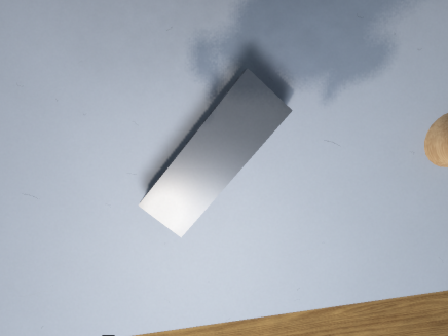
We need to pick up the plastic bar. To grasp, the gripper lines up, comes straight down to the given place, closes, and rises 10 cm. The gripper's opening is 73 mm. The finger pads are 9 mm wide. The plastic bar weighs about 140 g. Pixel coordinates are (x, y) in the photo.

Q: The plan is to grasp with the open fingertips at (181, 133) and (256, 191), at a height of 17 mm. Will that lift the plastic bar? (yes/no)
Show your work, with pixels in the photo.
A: Way in: clear.
The fingers overlap it by 13 mm from their tips.
Width at the pads: 41 mm
Once gripped, the pads press on it head-on.
Weight: about 140 g
Center of mass: (211, 156), 1 mm horizontally from the middle of where it's gripped
The pads can hold that.
Answer: yes
